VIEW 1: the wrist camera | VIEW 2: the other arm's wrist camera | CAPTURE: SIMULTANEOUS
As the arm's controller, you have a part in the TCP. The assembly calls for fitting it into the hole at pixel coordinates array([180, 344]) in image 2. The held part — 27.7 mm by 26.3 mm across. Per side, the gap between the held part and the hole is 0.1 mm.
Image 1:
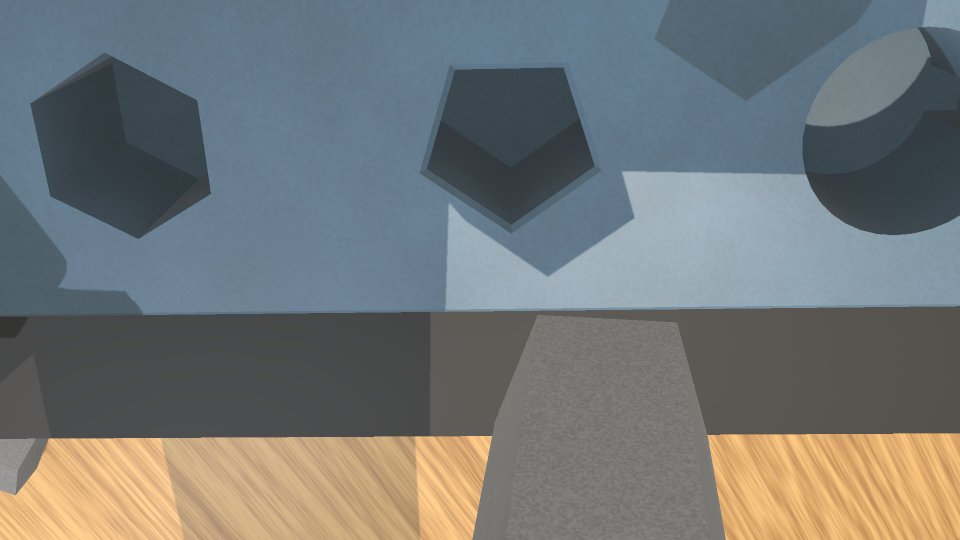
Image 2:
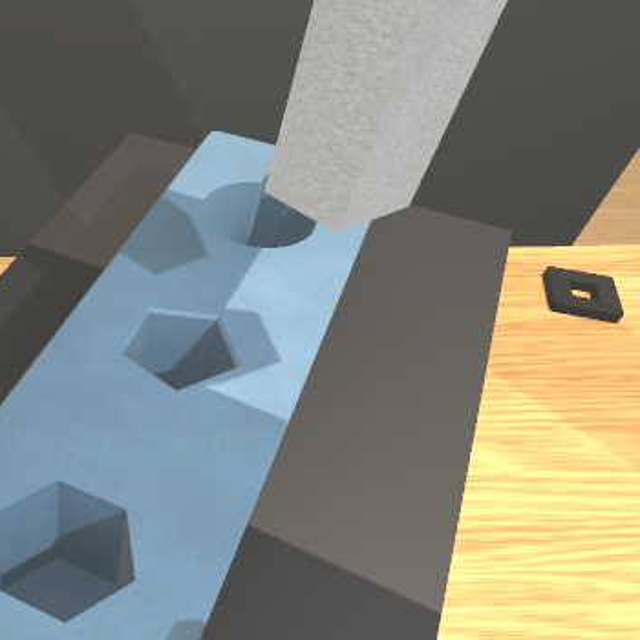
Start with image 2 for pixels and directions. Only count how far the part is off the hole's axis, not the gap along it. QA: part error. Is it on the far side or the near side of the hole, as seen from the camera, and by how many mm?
Far side, 8 mm

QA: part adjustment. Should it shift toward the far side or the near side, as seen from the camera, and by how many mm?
Near side, 8 mm
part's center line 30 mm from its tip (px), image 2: (390, 30)
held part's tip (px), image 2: (334, 184)
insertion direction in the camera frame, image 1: [0.03, -0.39, 0.92]
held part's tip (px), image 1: (601, 399)

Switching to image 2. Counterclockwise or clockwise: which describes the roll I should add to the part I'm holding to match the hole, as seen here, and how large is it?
Counterclockwise, 2°.

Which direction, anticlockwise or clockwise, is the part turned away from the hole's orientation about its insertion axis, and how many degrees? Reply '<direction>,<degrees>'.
clockwise,2
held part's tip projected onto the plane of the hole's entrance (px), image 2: (279, 345)
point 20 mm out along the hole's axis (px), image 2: (192, 281)
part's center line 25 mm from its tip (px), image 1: (601, 527)

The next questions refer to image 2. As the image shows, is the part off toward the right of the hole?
Yes
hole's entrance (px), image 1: (510, 142)
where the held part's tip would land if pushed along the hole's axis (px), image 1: (578, 265)
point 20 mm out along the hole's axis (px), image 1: (510, 179)

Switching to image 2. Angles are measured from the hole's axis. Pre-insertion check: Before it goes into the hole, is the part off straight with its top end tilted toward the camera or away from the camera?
Its top end is tilted 5° toward the camera.

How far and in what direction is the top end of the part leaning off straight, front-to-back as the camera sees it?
5° toward the camera
